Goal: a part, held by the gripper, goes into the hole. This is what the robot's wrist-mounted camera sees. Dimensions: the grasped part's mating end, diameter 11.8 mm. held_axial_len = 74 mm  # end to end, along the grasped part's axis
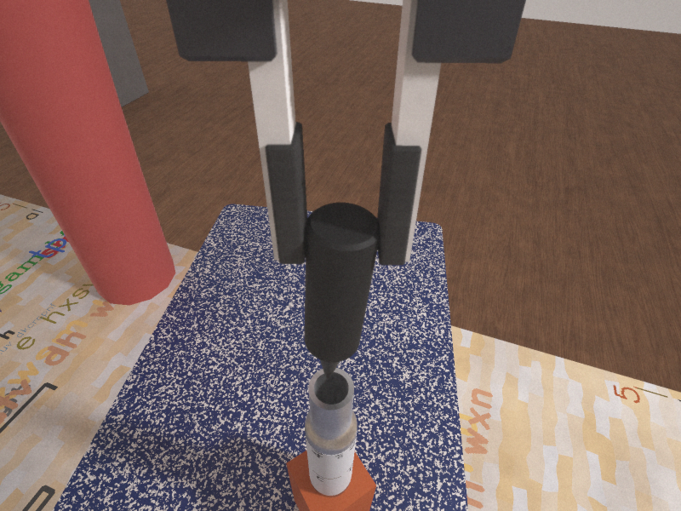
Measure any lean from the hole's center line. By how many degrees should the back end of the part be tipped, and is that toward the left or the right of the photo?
3°, toward the left.

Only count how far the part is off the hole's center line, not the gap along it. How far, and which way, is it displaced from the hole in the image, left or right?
1.2 mm left

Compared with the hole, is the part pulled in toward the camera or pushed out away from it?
Pushed out

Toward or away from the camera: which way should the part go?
Toward the camera

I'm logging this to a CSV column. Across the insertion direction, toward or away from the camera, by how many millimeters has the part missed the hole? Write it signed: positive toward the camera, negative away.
-3.5
